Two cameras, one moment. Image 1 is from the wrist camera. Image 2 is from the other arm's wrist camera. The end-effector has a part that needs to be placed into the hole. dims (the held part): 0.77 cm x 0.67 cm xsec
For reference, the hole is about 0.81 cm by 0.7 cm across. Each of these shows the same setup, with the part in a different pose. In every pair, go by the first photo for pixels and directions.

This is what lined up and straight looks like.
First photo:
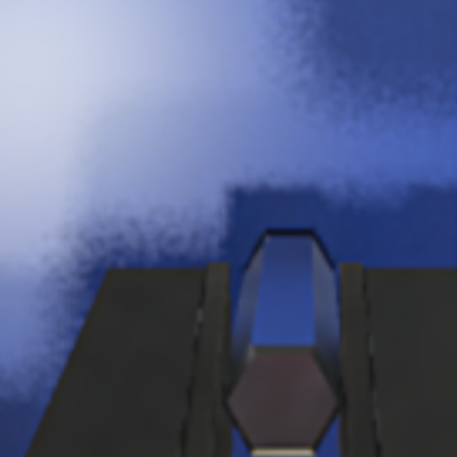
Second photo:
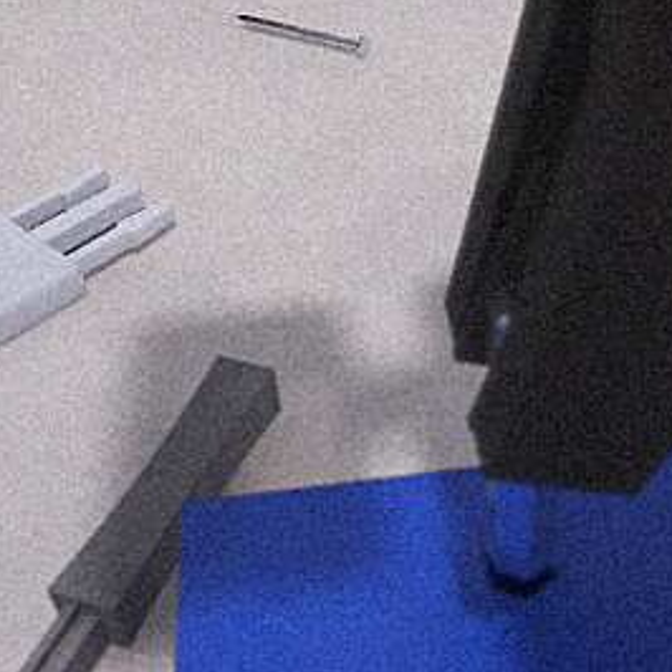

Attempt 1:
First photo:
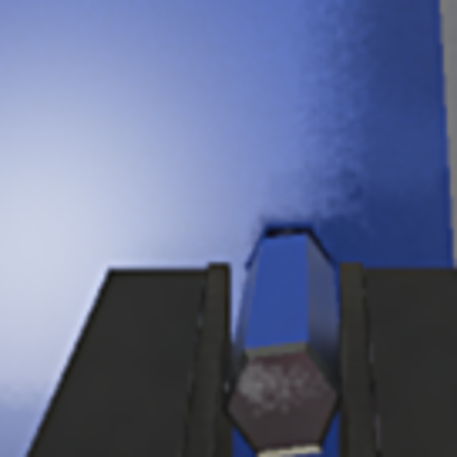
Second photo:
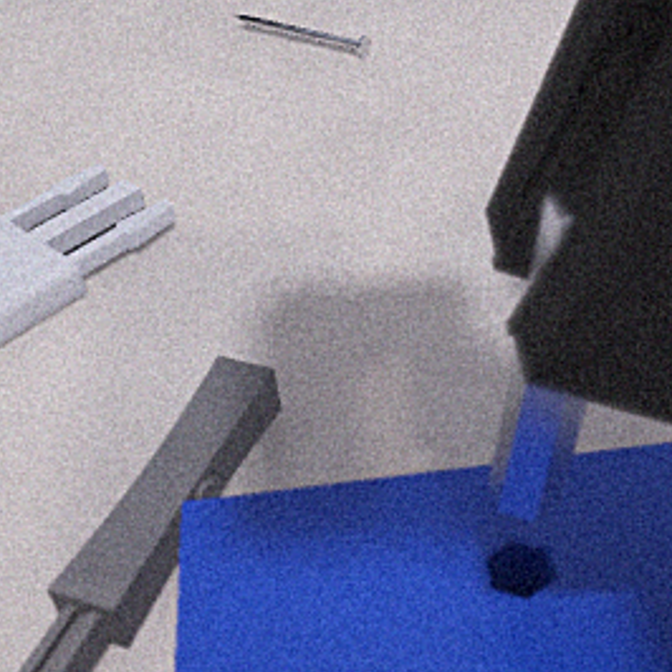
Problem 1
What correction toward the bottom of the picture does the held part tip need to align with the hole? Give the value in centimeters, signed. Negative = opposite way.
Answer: 0.00
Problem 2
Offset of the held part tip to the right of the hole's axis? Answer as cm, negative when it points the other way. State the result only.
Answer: 0.00
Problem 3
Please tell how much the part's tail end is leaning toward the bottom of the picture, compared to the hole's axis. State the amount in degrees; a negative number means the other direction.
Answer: 8
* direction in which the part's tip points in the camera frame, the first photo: [0.00, 0.02, 1.00]

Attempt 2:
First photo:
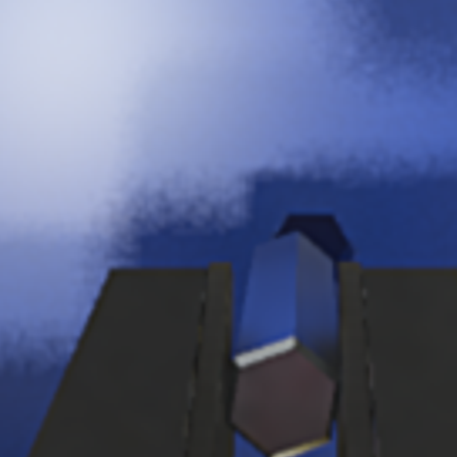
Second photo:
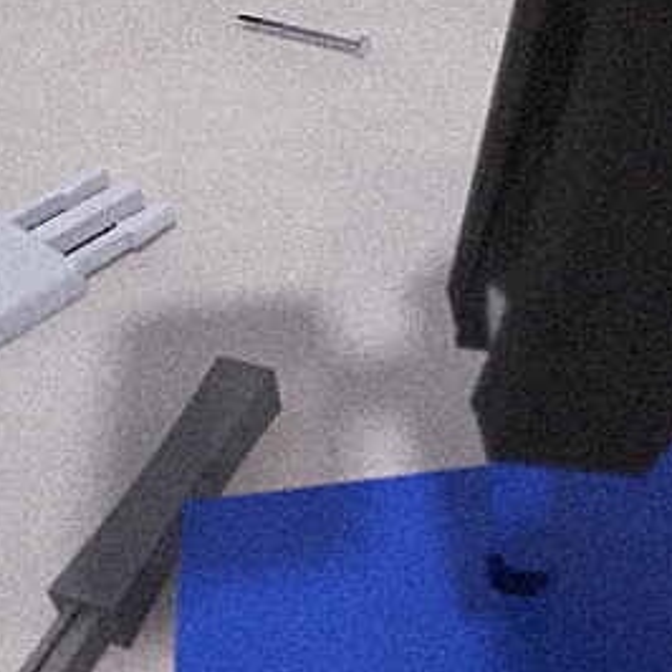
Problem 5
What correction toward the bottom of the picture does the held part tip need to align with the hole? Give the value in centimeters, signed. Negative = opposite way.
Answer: -0.06
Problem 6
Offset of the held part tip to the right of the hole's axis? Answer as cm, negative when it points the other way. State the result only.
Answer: -0.17
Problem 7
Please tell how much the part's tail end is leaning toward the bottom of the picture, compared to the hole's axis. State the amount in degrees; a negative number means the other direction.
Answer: -1
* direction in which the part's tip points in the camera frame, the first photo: [0.00, 0.02, 1.00]

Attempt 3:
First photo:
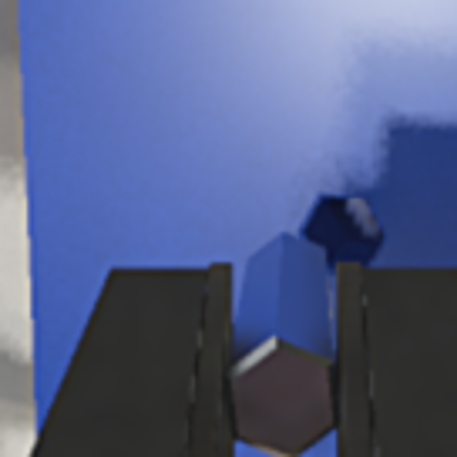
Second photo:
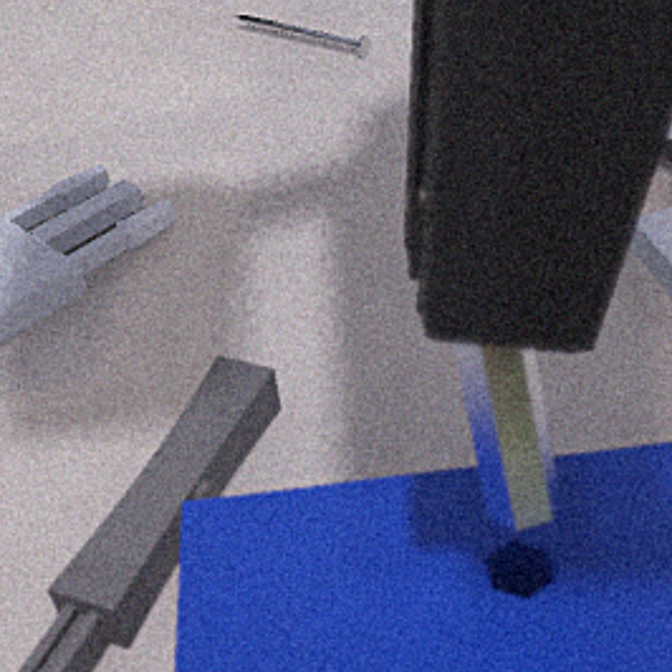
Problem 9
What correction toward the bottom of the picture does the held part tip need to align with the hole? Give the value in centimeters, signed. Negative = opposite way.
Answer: 0.00
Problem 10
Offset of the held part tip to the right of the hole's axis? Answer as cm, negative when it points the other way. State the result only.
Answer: -0.15
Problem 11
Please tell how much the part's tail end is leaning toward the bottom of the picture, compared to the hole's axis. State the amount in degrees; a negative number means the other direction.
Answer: -8
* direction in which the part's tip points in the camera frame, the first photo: [0.00, 0.02, 1.00]

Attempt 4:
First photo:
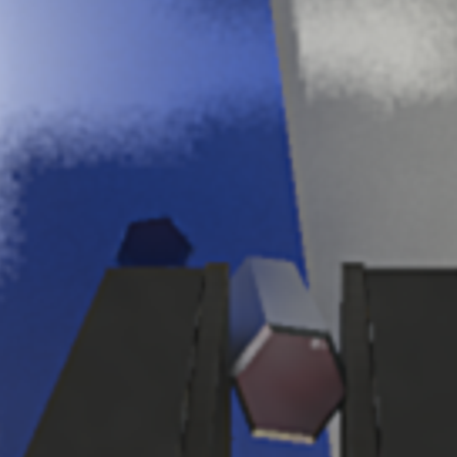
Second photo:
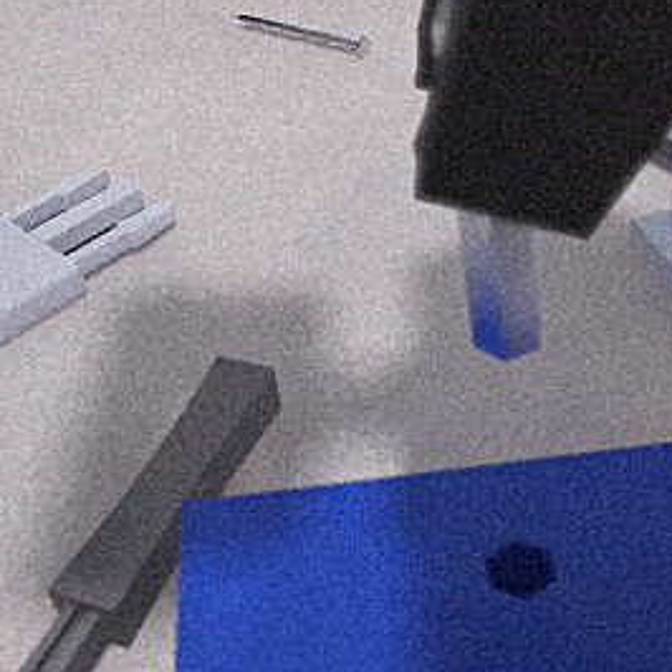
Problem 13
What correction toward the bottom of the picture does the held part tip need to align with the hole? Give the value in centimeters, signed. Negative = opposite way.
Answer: 0.12
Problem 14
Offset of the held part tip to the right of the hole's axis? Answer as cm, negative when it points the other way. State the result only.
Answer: 0.94
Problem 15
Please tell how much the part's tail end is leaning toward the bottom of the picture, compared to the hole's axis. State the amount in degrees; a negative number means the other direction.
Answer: -5
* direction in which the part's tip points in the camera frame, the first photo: [-0.07, 0.10, 0.99]
